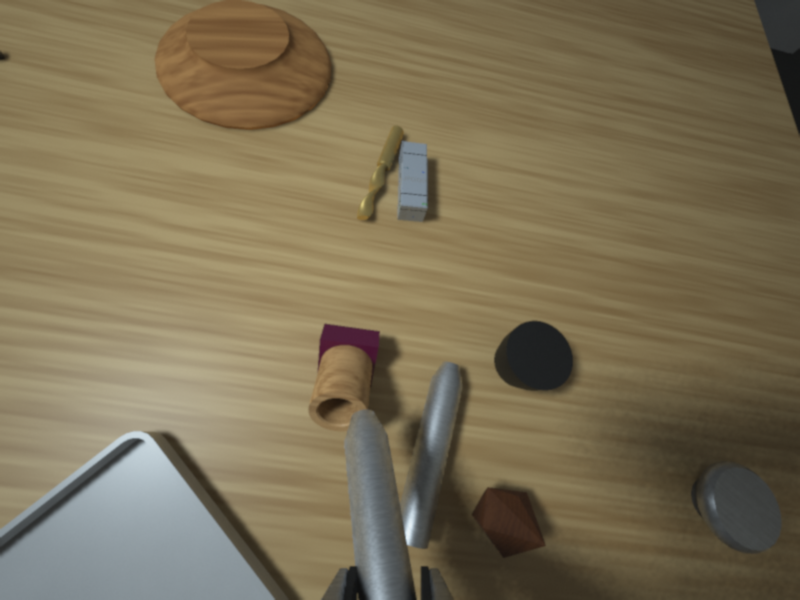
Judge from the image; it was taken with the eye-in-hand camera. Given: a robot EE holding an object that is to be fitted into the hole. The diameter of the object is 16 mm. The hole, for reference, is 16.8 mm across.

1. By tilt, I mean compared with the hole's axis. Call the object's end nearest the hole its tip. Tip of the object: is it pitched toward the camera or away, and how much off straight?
Toward, 10°

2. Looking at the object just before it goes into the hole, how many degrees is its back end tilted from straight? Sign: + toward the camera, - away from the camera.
-10°

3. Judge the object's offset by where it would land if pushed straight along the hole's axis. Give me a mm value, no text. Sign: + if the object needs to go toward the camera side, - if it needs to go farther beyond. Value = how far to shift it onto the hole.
-10

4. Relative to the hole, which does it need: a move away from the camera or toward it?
away

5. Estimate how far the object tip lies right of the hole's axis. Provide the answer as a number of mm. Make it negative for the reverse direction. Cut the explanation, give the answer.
+10

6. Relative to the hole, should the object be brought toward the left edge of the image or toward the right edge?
It should be brought toward the left edge.

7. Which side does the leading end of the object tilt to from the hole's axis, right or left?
left

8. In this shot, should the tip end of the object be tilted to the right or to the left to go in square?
It should be tilted to the right.

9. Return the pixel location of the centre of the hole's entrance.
(337, 412)

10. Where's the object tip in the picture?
(362, 415)

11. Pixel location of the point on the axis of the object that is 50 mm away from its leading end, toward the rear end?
(384, 574)

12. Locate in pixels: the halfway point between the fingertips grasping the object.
(389, 588)

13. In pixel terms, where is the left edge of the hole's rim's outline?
(317, 410)

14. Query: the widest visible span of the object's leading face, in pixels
23 px

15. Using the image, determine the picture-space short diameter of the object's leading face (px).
11 px

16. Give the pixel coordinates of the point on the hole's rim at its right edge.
(357, 415)

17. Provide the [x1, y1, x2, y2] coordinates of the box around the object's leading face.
[351, 409, 374, 421]

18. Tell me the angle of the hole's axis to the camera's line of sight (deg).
52 deg

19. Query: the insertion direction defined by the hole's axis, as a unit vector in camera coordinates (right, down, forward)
[0.00, -0.55, 0.83]

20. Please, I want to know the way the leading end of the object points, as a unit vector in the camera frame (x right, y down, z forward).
[-0.19, -0.70, 0.69]

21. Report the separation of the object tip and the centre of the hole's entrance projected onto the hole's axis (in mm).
8 mm

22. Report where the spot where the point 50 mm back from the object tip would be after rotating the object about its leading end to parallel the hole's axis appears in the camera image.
(346, 567)

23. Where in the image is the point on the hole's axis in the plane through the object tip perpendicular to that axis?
(335, 428)
